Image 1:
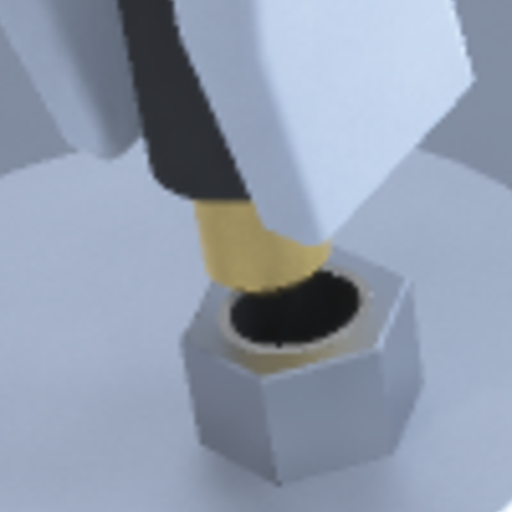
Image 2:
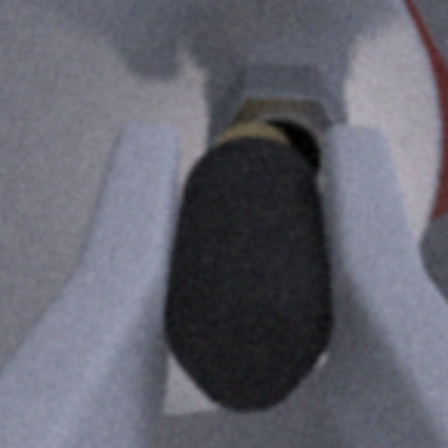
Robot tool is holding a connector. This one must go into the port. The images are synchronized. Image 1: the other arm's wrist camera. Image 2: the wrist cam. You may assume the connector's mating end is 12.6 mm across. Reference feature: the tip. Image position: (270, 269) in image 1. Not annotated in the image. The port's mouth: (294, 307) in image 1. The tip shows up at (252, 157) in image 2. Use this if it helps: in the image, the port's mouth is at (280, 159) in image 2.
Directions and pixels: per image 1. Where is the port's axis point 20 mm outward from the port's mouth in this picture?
(266, 129)
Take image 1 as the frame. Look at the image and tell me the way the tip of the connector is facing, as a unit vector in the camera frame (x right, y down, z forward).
[0.20, 0.70, 0.69]
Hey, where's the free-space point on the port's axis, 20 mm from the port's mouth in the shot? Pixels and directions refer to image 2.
(283, 227)
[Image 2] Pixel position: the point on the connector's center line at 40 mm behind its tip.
(248, 317)
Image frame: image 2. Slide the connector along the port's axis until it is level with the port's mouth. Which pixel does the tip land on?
(252, 151)
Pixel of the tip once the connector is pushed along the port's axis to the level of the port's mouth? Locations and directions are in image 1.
(273, 287)
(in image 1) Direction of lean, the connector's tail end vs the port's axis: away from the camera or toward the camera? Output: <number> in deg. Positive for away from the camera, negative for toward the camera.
0
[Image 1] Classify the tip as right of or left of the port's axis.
left
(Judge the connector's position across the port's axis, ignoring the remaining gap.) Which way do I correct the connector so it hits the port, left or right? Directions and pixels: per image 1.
right
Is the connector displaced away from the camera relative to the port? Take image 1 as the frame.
Yes
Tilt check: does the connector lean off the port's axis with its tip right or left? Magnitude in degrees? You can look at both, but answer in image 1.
0°
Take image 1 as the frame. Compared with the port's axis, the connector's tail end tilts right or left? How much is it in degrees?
0°
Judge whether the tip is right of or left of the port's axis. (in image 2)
left
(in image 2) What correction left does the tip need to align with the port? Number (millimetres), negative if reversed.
-4
